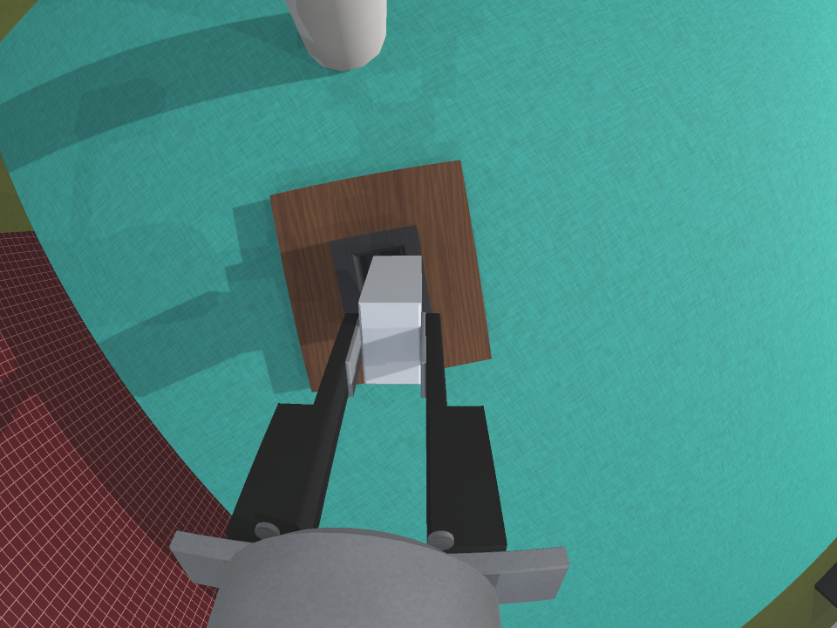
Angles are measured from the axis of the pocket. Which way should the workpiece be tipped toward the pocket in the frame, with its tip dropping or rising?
dropping

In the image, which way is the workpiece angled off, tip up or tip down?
Tip up

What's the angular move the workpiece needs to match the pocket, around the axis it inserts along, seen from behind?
9 degrees counterclockwise

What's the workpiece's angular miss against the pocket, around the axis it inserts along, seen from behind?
9 degrees clockwise

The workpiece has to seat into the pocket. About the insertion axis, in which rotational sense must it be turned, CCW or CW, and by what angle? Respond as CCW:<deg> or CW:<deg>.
CCW:9

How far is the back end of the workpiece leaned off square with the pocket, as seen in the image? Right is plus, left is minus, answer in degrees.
-5°

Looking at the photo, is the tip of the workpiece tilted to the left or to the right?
To the right.

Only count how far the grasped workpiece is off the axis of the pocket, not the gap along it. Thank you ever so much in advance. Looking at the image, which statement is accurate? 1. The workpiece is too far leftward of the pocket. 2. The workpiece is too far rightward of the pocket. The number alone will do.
2

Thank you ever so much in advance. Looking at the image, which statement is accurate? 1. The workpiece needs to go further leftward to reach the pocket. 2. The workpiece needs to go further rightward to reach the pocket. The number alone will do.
1
